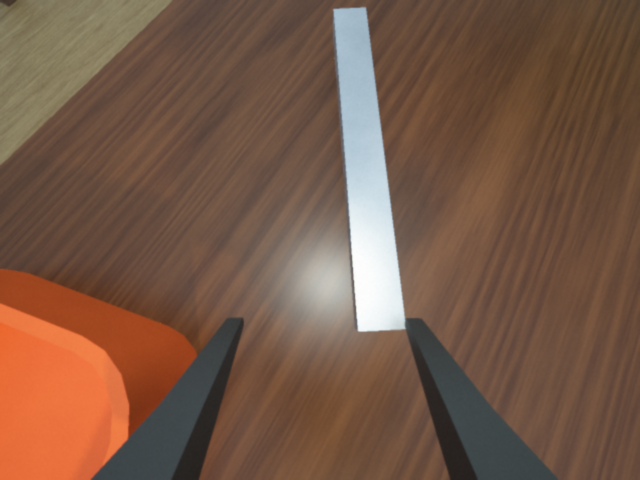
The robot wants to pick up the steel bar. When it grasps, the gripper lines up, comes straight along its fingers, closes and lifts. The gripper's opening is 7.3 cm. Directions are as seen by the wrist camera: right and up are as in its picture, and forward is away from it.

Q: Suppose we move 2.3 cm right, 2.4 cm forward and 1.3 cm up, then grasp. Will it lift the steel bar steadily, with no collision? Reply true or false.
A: false
